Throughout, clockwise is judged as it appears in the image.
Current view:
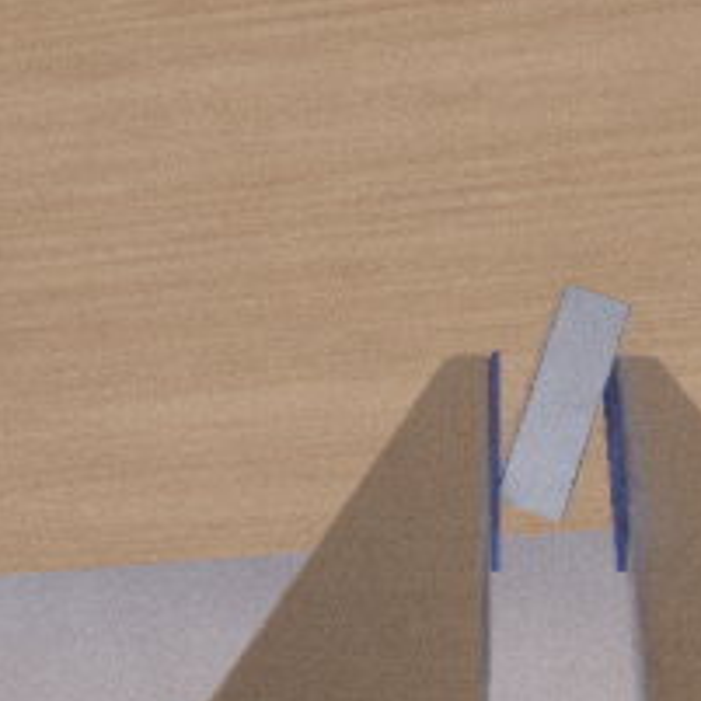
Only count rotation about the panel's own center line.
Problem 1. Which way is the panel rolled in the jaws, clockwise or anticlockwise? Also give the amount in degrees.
Clockwise, 19 degrees
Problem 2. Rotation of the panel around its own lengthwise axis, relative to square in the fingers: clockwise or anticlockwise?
Clockwise
